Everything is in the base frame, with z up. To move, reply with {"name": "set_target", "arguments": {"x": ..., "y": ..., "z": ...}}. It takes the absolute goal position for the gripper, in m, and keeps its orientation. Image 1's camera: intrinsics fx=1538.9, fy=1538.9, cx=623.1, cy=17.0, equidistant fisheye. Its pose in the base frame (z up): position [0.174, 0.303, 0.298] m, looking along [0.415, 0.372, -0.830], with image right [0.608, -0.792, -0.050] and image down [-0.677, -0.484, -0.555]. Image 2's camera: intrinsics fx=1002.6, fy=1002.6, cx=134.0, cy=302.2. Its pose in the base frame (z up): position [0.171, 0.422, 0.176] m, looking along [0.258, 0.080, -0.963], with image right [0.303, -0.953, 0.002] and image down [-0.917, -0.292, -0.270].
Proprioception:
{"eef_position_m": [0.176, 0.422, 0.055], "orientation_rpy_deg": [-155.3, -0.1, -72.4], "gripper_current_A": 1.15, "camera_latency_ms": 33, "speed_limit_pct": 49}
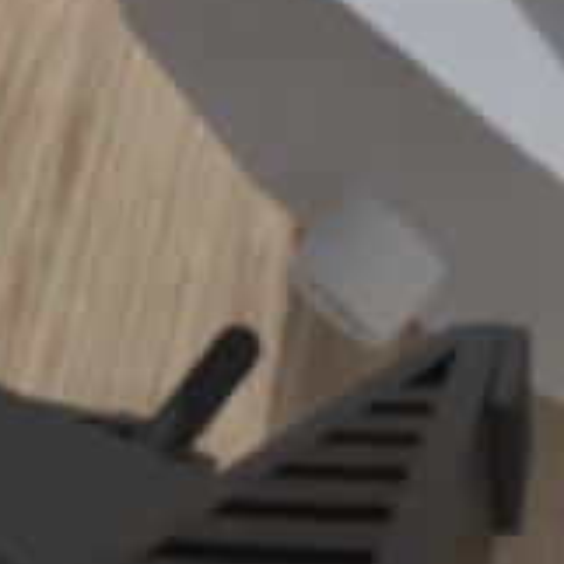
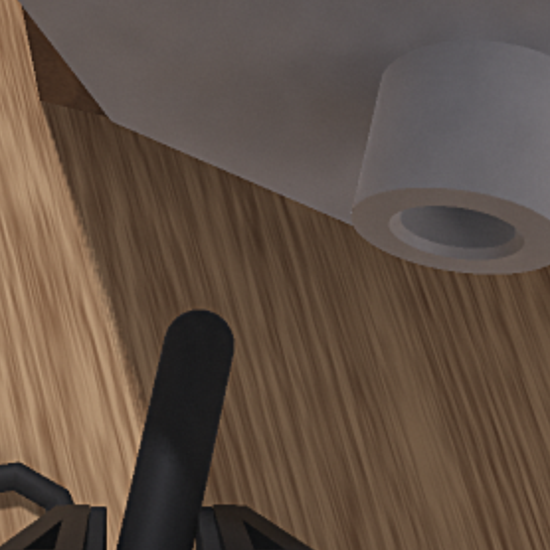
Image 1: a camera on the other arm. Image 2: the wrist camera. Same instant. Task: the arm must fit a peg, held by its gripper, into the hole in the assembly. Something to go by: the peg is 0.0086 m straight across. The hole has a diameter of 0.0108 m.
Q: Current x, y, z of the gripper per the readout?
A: [0.176, 0.422, 0.055]
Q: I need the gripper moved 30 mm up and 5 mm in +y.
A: {"name": "set_target", "arguments": {"x": 0.176, "y": 0.427, "z": 0.085}}
